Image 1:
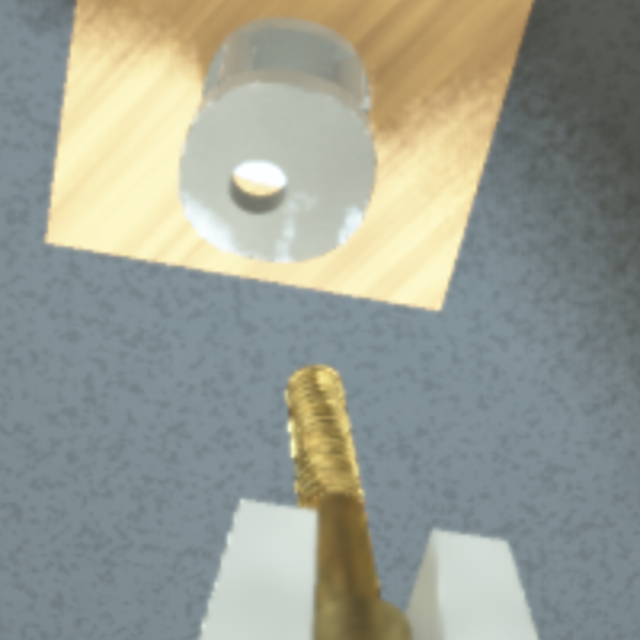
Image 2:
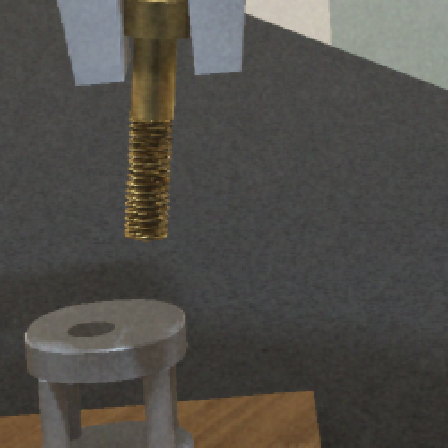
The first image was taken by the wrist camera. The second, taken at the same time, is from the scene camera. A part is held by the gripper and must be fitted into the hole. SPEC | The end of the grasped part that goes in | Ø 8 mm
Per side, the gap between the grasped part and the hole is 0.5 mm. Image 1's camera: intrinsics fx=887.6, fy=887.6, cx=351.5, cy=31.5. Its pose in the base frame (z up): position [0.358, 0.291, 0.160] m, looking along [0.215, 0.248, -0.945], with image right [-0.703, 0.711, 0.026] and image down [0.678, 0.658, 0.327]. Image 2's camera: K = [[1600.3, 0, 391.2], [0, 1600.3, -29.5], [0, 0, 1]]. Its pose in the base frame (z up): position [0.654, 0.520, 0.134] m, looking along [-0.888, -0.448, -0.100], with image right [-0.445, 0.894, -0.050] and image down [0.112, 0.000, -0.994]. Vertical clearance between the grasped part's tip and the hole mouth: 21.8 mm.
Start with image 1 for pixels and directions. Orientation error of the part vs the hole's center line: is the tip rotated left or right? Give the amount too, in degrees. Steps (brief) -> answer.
Tip at (314, 386)
30 mm back along its center line: (341, 581)
If it were straight, that would be at (310, 582)
The difference has a component of 31.7 px right
At about 9.25 px/mm, that's 31.7 / 9.25 = 3.4 mm
Its back end leans asin(3.4 / 30) = 7° that way, so its tip points left
Answer: 7° left
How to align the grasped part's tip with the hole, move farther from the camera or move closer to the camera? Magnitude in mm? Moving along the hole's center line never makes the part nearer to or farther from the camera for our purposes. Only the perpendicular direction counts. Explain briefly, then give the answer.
Image 1: tip at (314, 386), hole at (257, 188)
Image 2: tip at (145, 235), hole at (91, 329)
Let g be the gap along the axis, d the offset away from image 1's camera, and s the offset to the right in image 1
s ≈ 10.5 mm
In image 1 it looks 25.8 mm out along the axis: 0.49 g + 0.87 d - 0.07 s = 25.8
In image 2 it looks 15.4 mm out along the axis: 0.95 g - 0.3 d + 0.01 s = 15.4
Solving: g = 21.8 mm, d = 18.2 mm
Answer: 18.2 mm closer
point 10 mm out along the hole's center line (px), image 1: (252, 222)
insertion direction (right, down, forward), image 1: [-0.03, -0.33, 0.94]
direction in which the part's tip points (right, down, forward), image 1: [-0.14, -0.33, 0.93]
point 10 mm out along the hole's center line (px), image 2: (87, 278)
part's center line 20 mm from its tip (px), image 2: (151, 126)
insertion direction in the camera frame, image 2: [0.05, 0.99, 0.10]
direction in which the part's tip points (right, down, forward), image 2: [-0.06, 1.00, 0.07]
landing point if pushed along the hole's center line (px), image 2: (153, 352)
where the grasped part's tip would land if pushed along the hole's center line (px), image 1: (315, 291)
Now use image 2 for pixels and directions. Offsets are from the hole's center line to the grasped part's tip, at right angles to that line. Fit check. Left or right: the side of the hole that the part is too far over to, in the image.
Right
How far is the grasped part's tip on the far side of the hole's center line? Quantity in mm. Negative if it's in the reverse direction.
-17.8
